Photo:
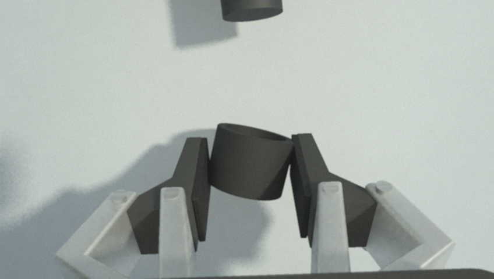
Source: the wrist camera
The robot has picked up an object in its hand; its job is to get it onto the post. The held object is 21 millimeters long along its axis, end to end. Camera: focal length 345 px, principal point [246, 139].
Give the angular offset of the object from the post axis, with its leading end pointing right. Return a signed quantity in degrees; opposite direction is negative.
19
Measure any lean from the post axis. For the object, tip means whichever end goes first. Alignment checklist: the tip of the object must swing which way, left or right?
left
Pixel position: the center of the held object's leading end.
[256, 132]
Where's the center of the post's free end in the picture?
[252, 15]
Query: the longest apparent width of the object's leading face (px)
80 px
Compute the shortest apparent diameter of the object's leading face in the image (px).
10 px
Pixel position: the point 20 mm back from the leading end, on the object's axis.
[244, 184]
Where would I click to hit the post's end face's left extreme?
[222, 19]
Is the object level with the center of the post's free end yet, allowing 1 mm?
No
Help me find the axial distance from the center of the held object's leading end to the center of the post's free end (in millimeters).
41 mm
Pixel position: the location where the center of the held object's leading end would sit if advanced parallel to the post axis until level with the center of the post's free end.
[243, 16]
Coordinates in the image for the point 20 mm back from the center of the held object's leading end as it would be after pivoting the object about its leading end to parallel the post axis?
[262, 185]
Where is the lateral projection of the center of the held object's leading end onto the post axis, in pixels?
[265, 131]
